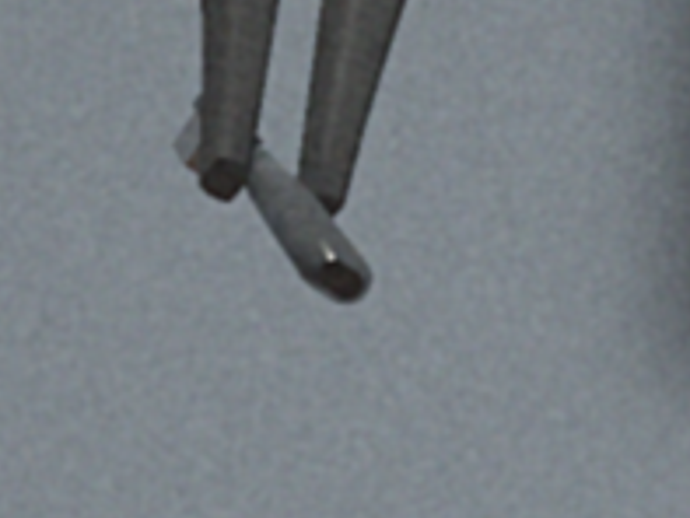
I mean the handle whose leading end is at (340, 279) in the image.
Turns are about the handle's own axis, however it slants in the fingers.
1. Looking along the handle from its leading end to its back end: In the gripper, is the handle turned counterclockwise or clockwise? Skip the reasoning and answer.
Clockwise
